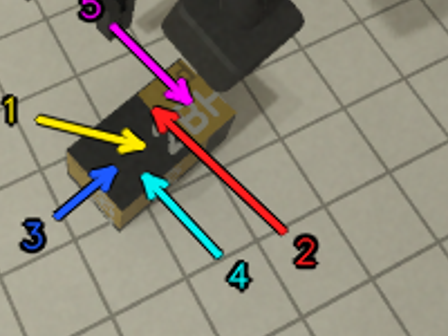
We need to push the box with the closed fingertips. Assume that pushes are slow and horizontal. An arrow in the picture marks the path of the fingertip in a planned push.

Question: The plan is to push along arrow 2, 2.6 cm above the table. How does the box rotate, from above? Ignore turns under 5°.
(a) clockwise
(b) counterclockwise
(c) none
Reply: b
